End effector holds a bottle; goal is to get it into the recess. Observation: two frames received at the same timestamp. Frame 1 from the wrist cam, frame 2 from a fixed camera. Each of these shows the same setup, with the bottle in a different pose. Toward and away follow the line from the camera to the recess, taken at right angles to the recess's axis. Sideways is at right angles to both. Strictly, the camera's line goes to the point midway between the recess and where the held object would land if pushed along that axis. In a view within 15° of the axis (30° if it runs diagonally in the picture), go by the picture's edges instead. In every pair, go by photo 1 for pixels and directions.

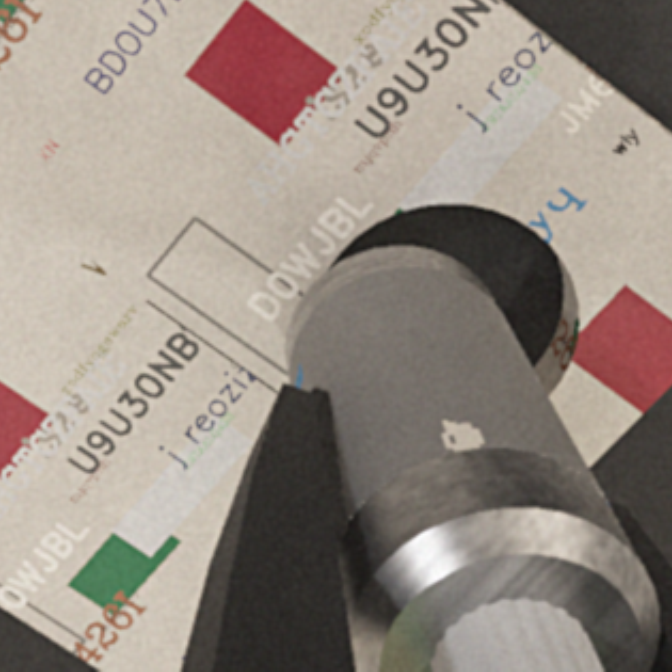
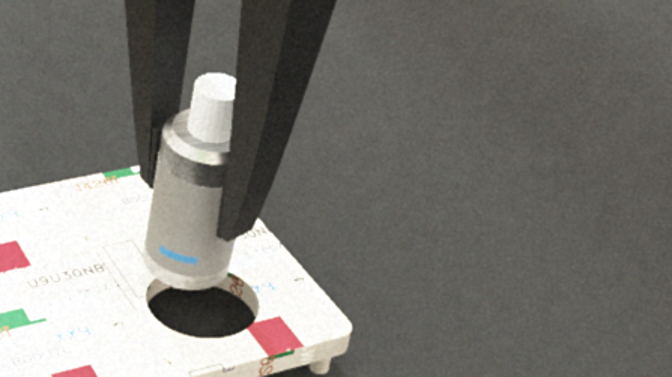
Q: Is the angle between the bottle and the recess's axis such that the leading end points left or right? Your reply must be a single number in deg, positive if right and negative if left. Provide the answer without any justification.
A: -4

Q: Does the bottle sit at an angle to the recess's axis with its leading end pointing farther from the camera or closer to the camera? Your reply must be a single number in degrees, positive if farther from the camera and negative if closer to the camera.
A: -2

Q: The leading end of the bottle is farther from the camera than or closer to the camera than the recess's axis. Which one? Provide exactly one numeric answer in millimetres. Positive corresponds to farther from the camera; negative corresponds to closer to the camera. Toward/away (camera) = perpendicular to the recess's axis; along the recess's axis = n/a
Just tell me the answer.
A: -5

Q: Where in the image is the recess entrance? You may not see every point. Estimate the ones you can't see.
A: (445, 326)

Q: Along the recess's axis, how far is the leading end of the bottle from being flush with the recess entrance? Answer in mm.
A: 7 mm

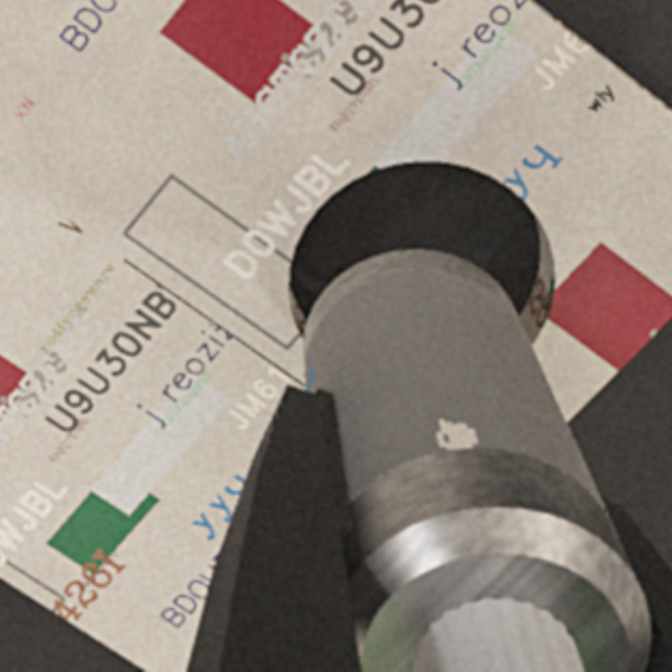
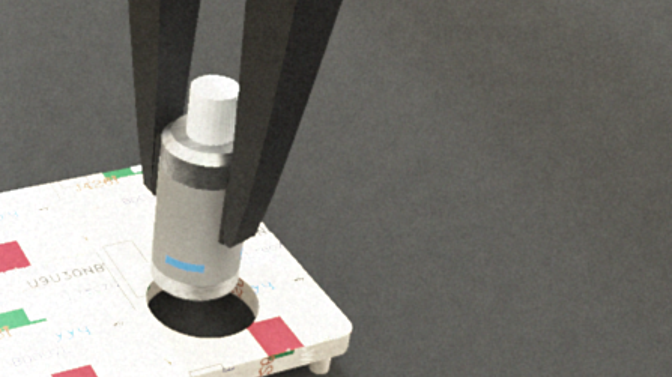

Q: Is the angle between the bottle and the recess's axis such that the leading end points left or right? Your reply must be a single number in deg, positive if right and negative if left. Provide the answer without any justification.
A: 0

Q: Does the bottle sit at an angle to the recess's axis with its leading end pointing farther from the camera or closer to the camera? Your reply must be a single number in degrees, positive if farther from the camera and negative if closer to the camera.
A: 0

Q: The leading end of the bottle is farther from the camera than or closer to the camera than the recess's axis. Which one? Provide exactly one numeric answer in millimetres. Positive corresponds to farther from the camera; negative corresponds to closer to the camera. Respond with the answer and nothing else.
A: 1

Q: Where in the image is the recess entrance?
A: (421, 284)

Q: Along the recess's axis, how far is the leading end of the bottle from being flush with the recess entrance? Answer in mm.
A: 8 mm

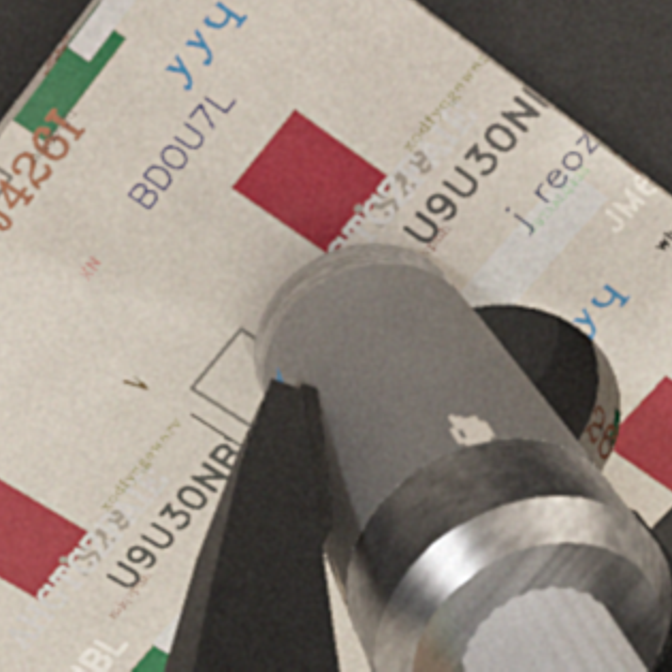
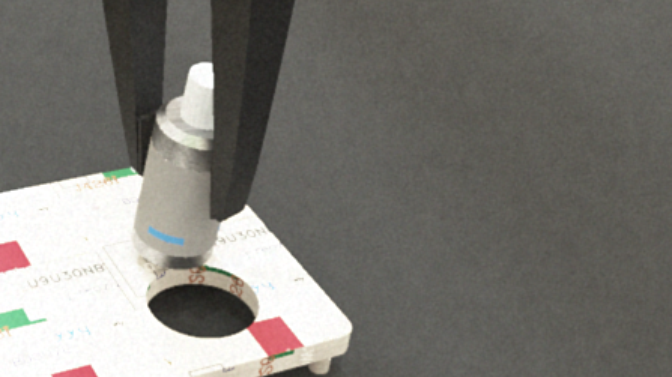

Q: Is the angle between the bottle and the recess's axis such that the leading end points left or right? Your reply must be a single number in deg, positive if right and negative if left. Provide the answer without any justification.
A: -6

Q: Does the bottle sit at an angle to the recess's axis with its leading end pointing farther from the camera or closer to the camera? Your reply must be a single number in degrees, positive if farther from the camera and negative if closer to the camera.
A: -3

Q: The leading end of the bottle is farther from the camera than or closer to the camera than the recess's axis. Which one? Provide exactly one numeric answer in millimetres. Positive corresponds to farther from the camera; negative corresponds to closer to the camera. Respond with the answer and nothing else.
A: -18

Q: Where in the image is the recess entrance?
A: (490, 424)

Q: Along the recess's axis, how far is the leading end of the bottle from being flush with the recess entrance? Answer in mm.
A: 2 mm
